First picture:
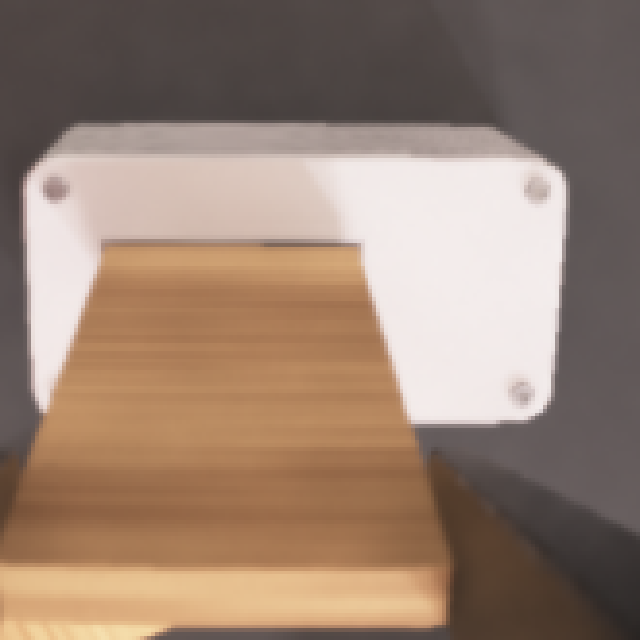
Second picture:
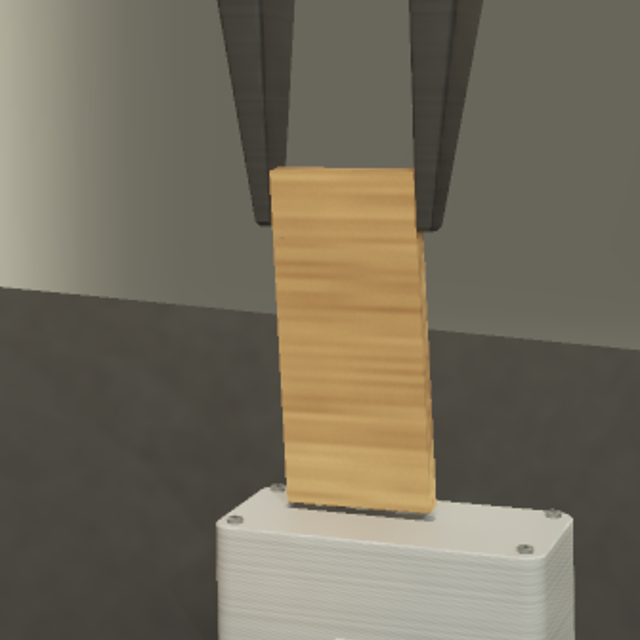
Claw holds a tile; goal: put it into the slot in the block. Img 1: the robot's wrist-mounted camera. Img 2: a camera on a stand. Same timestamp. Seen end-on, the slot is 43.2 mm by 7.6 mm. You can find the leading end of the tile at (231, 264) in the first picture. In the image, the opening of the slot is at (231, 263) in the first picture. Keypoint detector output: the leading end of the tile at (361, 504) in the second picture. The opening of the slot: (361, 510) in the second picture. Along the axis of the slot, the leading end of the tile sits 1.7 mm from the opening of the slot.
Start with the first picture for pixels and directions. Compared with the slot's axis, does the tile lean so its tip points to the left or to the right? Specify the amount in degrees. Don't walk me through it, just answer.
right, 1°
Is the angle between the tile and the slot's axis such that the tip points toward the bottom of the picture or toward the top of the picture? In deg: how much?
up, 4°
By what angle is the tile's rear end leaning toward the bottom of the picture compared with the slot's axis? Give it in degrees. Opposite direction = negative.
4
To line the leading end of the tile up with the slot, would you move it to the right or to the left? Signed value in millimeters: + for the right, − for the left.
0.1
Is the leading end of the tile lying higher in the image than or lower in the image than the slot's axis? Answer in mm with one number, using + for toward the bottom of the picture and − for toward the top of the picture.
-0.3
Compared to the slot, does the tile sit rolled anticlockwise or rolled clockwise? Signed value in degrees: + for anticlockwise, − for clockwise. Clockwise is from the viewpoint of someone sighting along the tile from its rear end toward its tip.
0
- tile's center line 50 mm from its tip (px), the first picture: (228, 387)
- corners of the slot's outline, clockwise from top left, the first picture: (104, 242), (358, 242), (357, 285), (106, 285)
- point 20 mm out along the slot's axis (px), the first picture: (232, 296)
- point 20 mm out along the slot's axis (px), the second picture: (360, 441)
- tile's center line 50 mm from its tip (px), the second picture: (352, 333)
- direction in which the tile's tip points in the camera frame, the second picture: [0.06, 1.00, 0.07]
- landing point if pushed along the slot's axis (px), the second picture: (361, 510)
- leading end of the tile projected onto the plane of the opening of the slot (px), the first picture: (231, 261)
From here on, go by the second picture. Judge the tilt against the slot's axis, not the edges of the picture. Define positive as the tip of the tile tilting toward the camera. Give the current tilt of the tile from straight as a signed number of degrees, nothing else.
-3
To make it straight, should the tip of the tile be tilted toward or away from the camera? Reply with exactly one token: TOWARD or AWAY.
TOWARD
